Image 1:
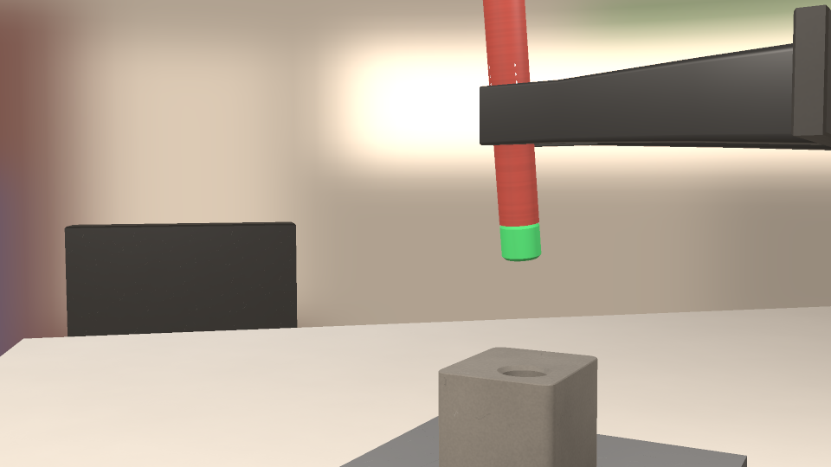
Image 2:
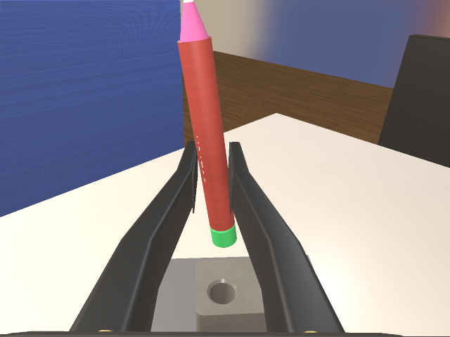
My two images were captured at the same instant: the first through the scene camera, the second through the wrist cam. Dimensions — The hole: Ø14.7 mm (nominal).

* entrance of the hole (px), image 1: (524, 370)
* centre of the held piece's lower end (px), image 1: (521, 257)
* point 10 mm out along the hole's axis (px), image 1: (524, 340)
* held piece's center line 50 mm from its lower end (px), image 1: (510, 99)
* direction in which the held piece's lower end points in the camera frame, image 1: [0.09, 0.98, 0.18]
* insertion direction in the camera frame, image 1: [0.00, 1.00, 0.06]
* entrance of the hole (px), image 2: (222, 291)
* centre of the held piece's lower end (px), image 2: (224, 240)
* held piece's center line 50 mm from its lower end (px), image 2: (211, 153)
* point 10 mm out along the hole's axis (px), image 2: (223, 278)
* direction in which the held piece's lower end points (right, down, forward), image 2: [0.12, 0.87, 0.48]
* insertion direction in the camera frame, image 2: [-0.04, 0.87, 0.49]
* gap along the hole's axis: 36.4 mm
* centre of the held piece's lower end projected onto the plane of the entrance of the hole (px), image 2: (222, 289)
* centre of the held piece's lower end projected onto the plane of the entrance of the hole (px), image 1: (521, 370)
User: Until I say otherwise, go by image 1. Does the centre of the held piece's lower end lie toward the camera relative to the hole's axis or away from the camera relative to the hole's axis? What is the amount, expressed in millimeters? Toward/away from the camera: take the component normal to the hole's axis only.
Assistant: away, 0.4 mm
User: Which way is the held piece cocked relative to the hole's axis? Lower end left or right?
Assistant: right
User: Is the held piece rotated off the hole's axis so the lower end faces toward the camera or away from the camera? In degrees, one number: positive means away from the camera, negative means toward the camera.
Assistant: 8
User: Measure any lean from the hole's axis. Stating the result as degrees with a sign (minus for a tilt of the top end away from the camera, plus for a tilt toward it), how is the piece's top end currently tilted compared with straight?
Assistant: +8°
